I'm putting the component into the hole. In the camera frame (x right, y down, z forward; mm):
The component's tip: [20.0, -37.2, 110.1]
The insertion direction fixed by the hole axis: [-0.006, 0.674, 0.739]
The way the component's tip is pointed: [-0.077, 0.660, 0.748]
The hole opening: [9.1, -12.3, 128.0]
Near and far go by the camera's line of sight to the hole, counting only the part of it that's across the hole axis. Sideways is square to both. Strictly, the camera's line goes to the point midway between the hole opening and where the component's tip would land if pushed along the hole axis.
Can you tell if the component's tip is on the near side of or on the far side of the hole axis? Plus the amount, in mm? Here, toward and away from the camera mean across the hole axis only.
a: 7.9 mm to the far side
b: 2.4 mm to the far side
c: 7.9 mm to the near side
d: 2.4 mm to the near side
a
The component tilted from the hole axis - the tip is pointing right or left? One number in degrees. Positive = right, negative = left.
-4
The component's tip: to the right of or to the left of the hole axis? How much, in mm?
9.7 mm right
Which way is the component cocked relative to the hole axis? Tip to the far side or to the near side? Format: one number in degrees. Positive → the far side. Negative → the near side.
0
